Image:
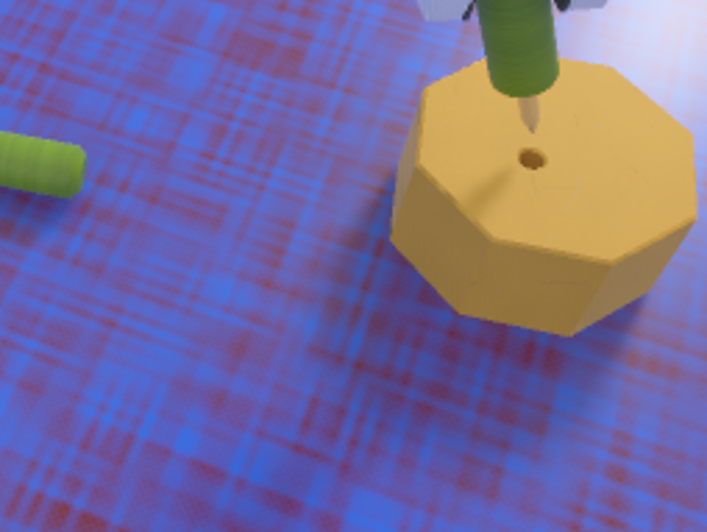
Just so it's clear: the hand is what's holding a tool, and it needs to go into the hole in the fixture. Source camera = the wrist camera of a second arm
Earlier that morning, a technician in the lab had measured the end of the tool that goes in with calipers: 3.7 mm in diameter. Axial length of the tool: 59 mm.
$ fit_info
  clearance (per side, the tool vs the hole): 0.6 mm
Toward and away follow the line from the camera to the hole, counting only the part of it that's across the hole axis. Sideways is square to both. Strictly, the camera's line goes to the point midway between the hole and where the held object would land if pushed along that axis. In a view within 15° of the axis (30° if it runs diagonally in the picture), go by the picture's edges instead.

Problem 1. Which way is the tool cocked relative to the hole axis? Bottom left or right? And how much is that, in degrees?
Right, 18 deg
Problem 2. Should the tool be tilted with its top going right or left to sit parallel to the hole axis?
Right
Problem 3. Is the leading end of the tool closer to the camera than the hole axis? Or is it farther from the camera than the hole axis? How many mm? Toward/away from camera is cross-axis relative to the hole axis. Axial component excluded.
Farther, 2.4 mm
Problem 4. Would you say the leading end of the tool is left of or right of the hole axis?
Left
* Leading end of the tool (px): (533, 133)
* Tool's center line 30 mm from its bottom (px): (518, 34)
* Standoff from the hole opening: 4.2 mm
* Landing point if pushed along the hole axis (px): (526, 146)
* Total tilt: 21 deg
